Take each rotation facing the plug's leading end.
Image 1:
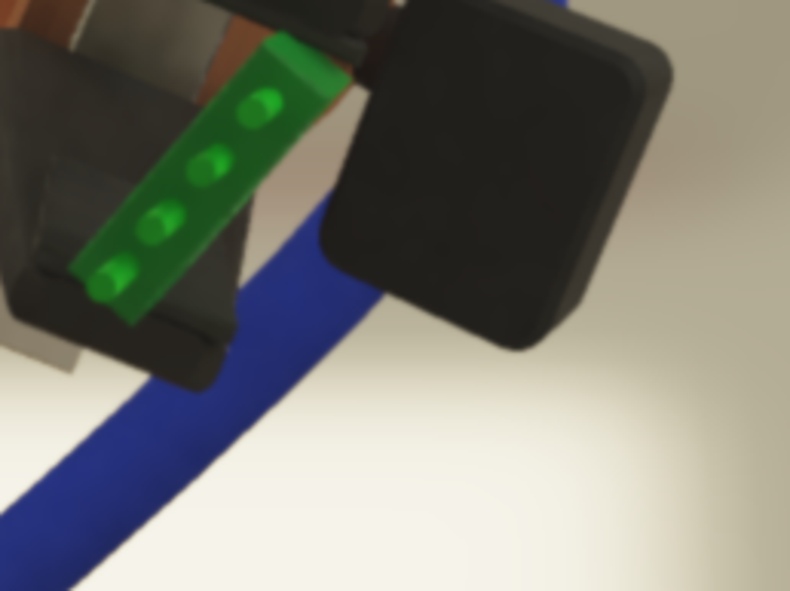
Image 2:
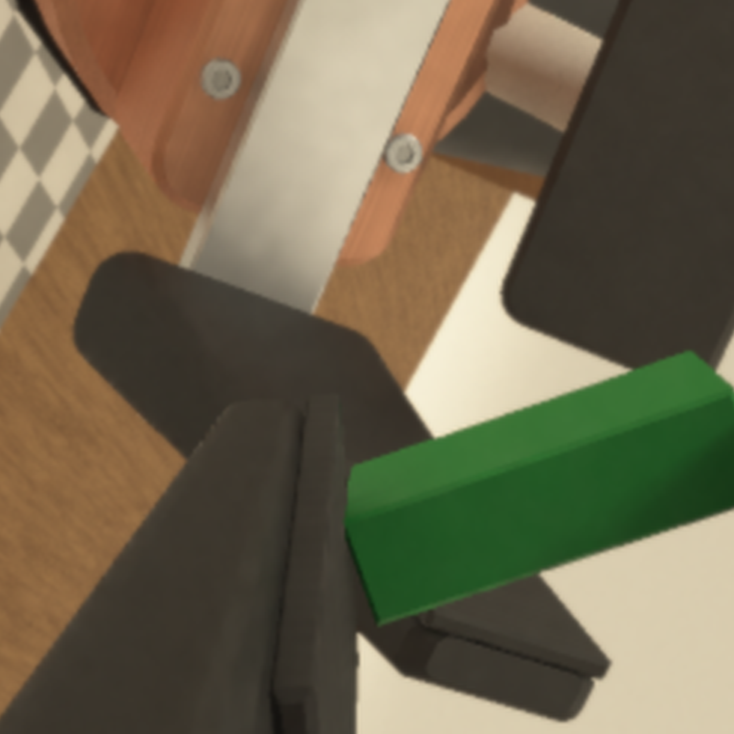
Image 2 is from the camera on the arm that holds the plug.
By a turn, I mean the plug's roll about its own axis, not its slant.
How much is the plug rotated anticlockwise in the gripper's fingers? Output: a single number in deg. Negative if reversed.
-16
